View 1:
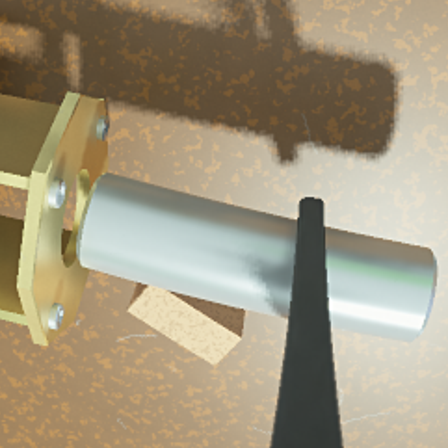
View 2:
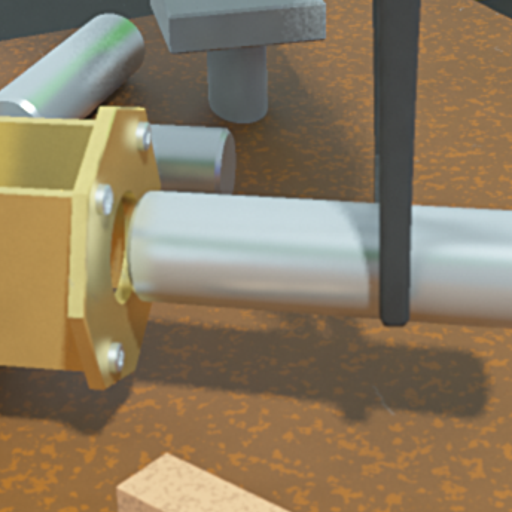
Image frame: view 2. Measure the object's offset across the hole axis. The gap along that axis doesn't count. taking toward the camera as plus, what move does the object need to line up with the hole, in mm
+1 mm
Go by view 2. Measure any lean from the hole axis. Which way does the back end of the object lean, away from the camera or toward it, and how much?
Toward the camera, 5 degrees.
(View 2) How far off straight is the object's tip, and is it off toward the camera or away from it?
5°, away from the camera
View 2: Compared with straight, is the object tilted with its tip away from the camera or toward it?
It's tilted with its tip away from the camera.
